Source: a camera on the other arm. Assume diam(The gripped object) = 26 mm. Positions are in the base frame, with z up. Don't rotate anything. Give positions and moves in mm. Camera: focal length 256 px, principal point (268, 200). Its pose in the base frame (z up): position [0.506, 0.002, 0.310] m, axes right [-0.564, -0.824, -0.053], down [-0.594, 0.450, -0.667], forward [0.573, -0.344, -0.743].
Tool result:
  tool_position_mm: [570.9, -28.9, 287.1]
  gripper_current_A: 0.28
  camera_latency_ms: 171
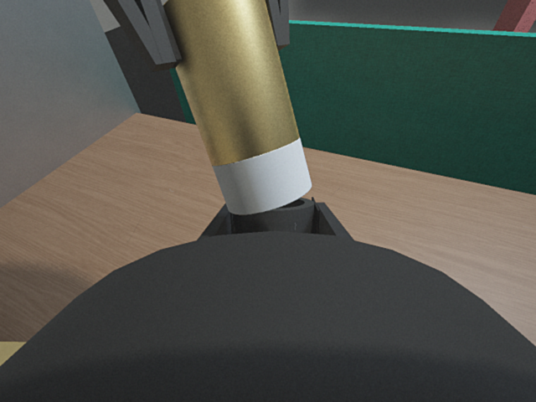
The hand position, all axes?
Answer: [570.9, -28.9, 287.1]
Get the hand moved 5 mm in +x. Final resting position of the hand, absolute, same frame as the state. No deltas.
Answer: [575.9, -28.9, 287.1]
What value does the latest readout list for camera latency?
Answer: 171 ms
